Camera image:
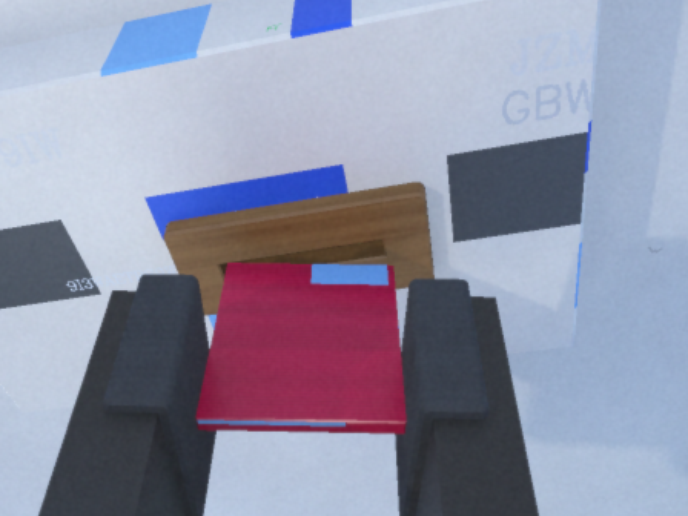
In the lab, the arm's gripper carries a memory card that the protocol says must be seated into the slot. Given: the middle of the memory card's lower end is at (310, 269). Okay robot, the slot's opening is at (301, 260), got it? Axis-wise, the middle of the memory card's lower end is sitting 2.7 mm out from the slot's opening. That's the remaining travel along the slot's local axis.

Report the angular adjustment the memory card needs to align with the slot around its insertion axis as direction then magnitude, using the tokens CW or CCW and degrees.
CCW 11.4

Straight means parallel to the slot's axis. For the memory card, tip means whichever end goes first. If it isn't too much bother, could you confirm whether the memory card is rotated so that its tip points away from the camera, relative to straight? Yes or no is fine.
Yes

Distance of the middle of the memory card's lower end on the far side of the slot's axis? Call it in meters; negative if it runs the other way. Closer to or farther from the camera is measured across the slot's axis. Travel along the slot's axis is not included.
-0.0007

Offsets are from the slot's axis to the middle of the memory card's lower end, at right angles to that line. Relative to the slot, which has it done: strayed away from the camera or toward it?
toward
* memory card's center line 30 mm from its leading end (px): (301, 414)
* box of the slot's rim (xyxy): [219, 240, 385, 279]
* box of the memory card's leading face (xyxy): [227, 262, 393, 276]
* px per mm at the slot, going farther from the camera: 5.5
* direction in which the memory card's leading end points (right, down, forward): [0.02, -0.71, 0.71]
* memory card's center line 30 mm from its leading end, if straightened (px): (301, 427)
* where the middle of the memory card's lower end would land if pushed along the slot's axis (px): (311, 258)
